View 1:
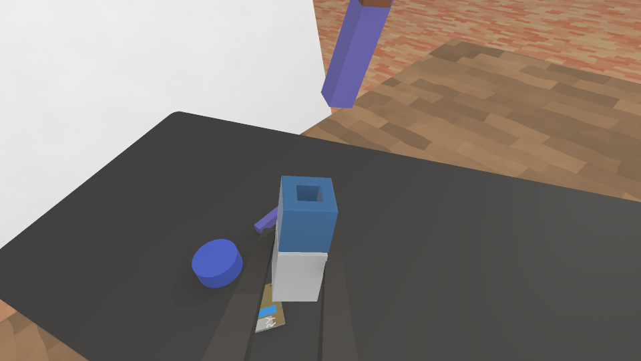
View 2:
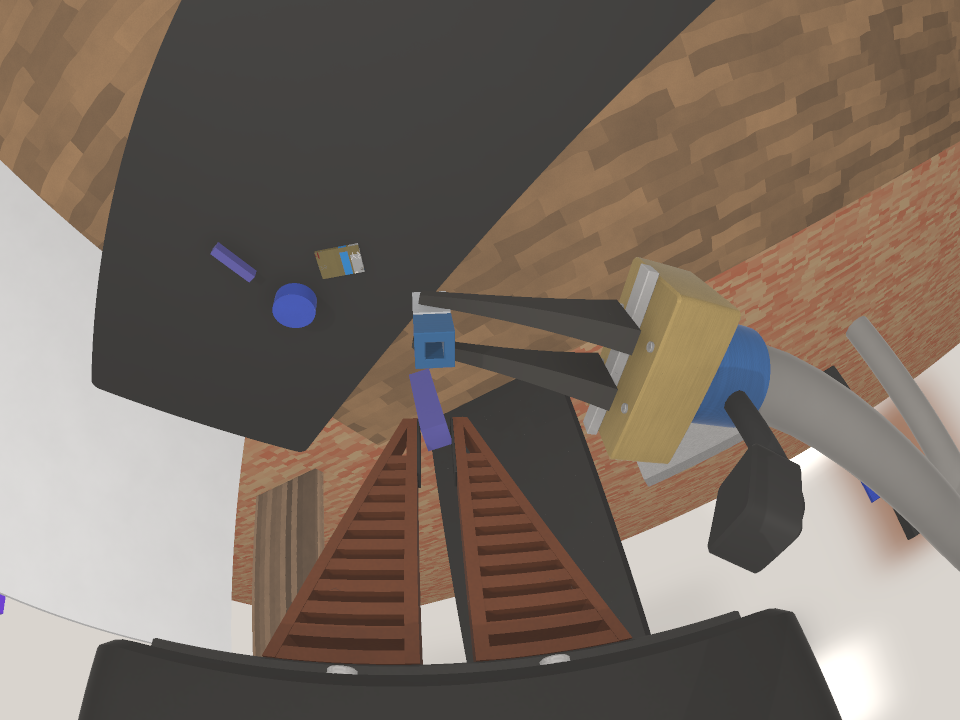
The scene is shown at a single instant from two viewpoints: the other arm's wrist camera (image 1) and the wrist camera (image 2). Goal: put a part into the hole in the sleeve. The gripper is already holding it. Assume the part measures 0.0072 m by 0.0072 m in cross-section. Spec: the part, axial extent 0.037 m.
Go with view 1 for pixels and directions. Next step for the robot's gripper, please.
Tilt the part's tail end 7.6° left and 3.0° farther from the camera, pivoting on its tip. Turn it 13.7° clockwise, as seen from its tail end. Shift the part 3.2 mm left and 7.1 mm closer to the camera. Then push it straight in.

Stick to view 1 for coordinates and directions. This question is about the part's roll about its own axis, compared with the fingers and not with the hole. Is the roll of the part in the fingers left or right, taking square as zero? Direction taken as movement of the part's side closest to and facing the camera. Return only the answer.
Right

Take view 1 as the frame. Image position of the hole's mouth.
(308, 192)

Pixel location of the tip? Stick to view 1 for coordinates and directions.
(336, 100)

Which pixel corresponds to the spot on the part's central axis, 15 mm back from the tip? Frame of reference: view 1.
(353, 51)

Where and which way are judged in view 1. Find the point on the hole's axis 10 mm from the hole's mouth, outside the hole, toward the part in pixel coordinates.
(313, 166)

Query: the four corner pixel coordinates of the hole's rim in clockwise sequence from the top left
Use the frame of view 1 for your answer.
(296, 184), (319, 185), (322, 200), (297, 199)

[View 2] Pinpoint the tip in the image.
(421, 380)

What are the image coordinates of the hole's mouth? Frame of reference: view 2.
(434, 351)

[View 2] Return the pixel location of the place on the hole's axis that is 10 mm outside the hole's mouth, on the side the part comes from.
(436, 363)

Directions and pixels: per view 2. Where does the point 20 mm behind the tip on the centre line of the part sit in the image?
(429, 408)

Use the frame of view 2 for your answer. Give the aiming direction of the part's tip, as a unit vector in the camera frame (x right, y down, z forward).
[-0.23, -0.38, 0.90]

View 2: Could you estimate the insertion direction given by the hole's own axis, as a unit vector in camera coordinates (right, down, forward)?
[-0.15, -0.49, 0.86]

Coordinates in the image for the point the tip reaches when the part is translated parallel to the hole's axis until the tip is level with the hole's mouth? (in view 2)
(419, 341)

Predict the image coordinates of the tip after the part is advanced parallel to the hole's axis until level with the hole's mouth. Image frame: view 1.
(321, 180)

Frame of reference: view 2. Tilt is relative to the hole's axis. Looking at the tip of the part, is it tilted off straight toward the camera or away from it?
Away

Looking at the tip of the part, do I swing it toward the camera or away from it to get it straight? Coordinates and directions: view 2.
Toward
